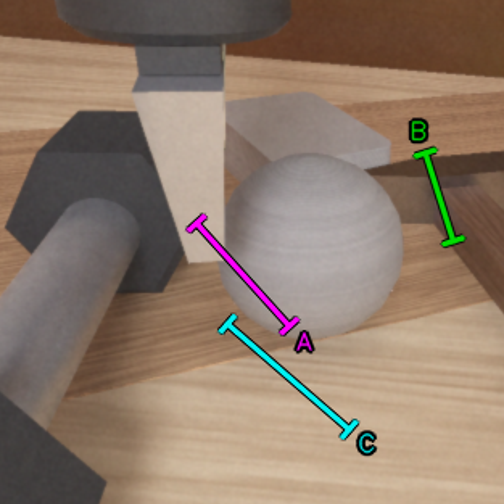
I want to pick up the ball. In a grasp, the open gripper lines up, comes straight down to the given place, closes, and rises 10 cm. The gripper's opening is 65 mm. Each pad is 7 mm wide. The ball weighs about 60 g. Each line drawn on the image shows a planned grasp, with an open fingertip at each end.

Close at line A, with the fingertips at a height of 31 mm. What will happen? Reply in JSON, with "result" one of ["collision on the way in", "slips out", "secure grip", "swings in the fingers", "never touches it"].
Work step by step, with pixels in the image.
Open fingertips: (196, 223) and (289, 326)
Way in: clear.
The fingers overlap it by 16 mm from their tips.
They meet a corner or a slope.
That's too steep for friction to hold.
Answer: {"result": "slips out"}
